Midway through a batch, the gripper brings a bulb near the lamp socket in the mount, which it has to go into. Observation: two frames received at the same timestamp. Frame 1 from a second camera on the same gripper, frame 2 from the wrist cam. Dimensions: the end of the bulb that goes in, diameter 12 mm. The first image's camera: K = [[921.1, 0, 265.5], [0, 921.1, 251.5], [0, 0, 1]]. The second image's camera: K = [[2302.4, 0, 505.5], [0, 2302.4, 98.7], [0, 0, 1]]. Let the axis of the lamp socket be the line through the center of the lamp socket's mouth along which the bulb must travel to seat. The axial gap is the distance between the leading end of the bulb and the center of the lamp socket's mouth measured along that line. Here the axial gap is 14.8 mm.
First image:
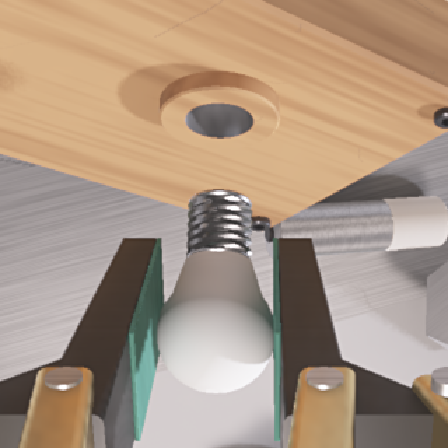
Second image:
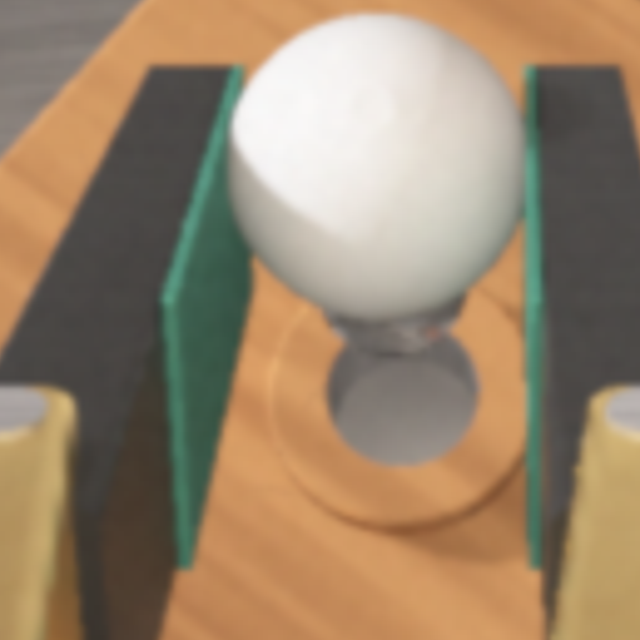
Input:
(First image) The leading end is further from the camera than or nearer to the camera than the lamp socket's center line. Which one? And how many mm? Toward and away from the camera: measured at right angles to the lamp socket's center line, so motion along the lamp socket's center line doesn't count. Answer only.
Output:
3.8 mm further
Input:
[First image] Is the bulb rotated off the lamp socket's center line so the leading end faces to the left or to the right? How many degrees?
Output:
1° right
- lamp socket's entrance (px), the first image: x=219, y=121
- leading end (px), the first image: x=220, y=202
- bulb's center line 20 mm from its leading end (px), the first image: x=217, y=305
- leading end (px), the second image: x=392, y=288
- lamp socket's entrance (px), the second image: x=402, y=391
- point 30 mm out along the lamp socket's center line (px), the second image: x=384, y=268
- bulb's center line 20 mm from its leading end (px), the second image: x=381, y=194
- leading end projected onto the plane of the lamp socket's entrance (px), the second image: x=400, y=346
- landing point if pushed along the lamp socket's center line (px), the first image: x=221, y=131
